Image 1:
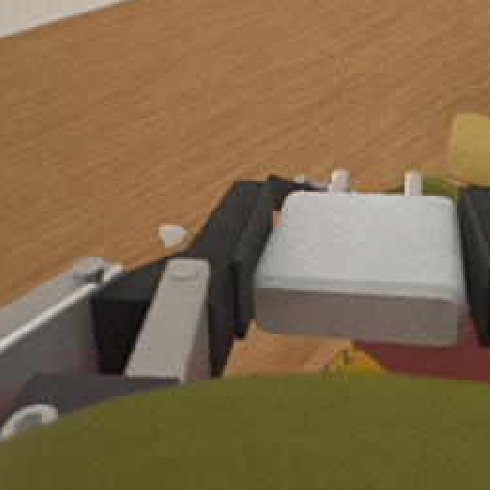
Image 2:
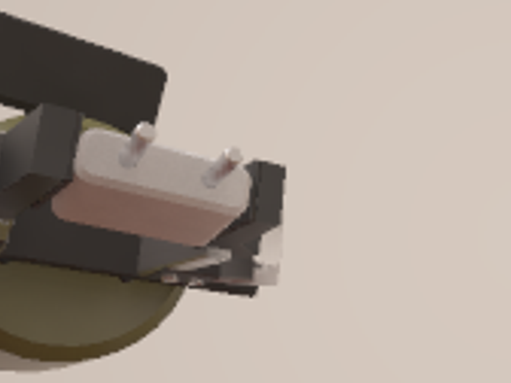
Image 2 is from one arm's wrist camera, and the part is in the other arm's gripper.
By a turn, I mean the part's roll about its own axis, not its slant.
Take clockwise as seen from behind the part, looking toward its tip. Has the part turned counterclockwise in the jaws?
Yes
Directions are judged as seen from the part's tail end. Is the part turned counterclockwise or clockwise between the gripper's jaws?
Counterclockwise
